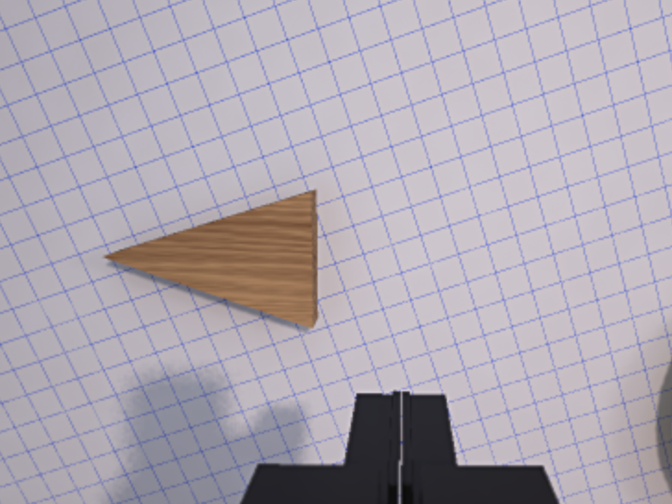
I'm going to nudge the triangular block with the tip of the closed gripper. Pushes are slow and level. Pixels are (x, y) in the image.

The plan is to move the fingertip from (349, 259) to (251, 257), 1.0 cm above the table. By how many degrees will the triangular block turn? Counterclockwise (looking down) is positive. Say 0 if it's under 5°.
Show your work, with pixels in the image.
In the image, it goes mostly left.
The center of mass is at (246, 256).
The push's line passes through the center of mass.
Pushing left, through the center of mass, slides it with almost no turn.
Answer: 0
